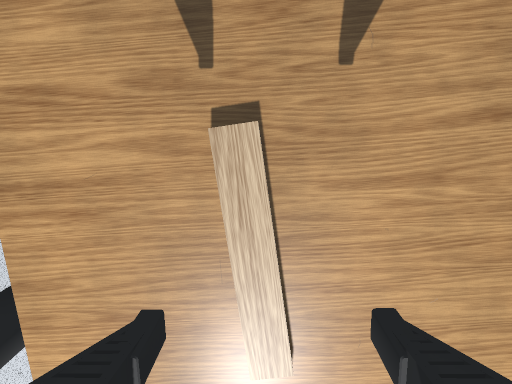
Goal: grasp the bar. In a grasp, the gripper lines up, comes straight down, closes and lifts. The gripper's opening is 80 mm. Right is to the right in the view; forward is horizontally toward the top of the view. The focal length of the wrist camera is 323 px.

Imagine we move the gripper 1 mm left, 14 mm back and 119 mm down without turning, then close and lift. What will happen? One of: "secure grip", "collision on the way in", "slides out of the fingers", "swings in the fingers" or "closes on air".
secure grip

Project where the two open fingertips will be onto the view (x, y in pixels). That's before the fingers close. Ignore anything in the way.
(211, 248) and (317, 247)

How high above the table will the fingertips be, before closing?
4 mm
